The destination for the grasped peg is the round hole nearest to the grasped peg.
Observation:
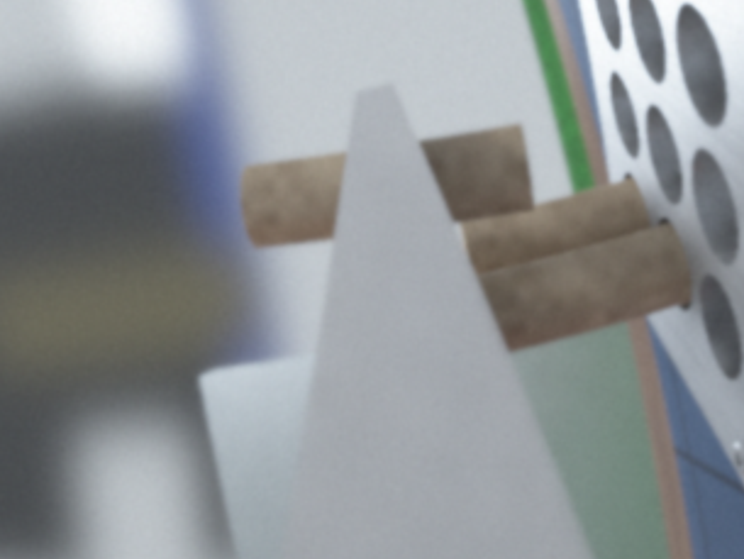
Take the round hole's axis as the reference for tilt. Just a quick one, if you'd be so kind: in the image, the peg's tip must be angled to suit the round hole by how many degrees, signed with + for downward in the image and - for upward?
-5°
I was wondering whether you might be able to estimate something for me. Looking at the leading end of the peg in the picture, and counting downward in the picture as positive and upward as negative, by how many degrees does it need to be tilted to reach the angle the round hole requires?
-5°
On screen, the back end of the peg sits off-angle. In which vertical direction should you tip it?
Down
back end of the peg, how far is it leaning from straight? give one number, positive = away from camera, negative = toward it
+4°
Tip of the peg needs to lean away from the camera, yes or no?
Yes
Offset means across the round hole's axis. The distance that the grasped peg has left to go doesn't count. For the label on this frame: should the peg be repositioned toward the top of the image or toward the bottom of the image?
Bottom
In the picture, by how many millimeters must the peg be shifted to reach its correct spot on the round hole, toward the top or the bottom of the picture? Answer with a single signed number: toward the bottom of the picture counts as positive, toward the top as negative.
+3.1 mm
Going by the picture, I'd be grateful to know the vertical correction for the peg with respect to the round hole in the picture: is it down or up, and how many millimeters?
Down, 3.1 mm
